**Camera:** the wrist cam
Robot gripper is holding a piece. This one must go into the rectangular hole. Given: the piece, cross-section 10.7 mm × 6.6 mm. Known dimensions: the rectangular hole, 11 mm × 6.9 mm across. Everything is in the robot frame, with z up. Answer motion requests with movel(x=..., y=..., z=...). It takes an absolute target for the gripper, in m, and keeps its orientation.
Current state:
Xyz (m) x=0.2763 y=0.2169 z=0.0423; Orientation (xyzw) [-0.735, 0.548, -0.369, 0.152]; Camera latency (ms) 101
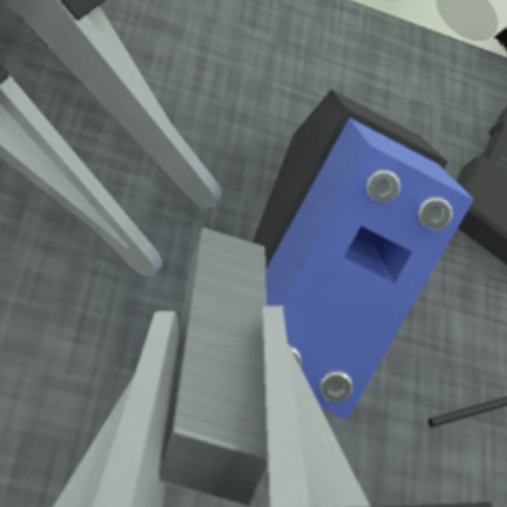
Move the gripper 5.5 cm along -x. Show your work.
Now at x=0.2763 y=0.2169 z=0.0423
Move by x=-0.0550 y=0.0000 z=0.0000
x: 0.2763 - 0.0550 = 0.2213
y: 0.2169 + 0.0000 = 0.2169
z: 0.0423 + 0.0000 = 0.0423
So: movel(x=0.2213, y=0.2169, z=0.0423)
